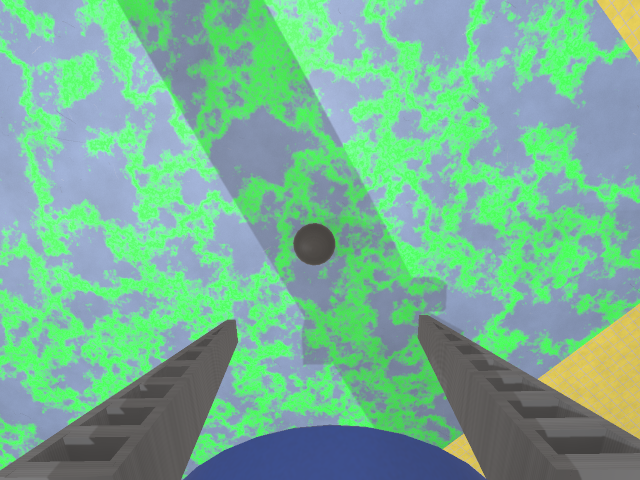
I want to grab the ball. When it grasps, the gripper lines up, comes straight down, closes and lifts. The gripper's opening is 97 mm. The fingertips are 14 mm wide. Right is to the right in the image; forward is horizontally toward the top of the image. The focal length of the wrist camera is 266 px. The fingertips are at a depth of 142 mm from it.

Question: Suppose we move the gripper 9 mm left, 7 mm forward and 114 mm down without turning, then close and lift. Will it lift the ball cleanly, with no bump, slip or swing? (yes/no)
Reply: no

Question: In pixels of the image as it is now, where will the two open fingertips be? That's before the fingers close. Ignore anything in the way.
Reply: [265, 256] and [367, 253]

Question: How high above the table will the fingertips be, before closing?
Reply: 36 mm

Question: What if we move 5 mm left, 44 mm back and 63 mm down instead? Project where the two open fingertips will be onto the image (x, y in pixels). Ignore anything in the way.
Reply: [260, 334] and [380, 332]

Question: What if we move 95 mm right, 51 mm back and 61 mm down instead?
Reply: [382, 344] and [504, 341]

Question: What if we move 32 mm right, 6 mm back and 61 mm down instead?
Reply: [303, 292] and [431, 289]

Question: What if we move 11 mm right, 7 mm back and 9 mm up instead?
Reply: [254, 352] and [445, 348]

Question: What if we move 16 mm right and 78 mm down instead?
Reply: [285, 277] and [404, 273]

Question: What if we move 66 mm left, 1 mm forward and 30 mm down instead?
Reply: [150, 302] and [299, 299]

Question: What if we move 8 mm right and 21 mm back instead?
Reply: [254, 363] and [429, 360]
